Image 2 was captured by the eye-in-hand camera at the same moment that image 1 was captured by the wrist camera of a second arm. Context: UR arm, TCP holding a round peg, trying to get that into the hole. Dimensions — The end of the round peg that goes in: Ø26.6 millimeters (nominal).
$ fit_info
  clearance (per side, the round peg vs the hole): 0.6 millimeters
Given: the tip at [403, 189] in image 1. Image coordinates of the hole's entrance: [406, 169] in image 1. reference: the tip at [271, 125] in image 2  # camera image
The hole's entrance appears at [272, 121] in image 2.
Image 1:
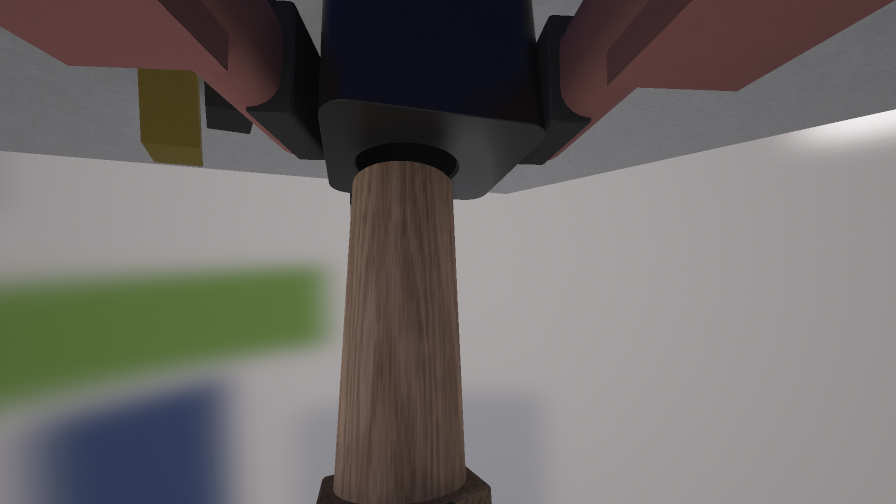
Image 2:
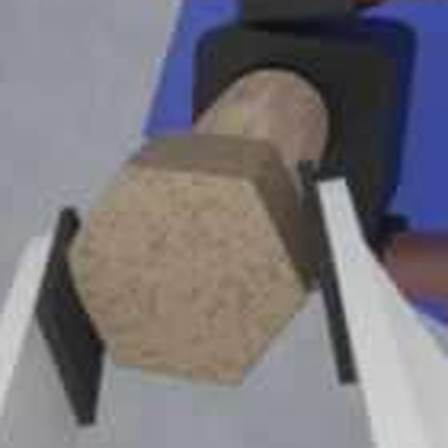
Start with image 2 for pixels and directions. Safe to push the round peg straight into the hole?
No. Swing the round peg's rear end 8° left, pivoting on its tip. Shift the round peg 1.6 mm left and 1.2 mm down in the image. Then push it straight in.
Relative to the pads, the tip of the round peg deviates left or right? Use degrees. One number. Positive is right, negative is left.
+10
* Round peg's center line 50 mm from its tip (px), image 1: [402, 387]
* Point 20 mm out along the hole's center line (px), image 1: [407, 238]
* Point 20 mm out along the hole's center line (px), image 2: [248, 145]
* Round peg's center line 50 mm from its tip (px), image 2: [231, 192]
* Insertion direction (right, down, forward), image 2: [0.36, -0.30, 0.88]
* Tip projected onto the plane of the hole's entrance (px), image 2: [279, 118]
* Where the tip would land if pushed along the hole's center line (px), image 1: [403, 166]
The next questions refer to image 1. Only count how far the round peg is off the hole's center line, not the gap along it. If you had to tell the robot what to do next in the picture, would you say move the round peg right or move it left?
I'd say move it right.
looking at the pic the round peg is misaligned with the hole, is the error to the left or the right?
to the left
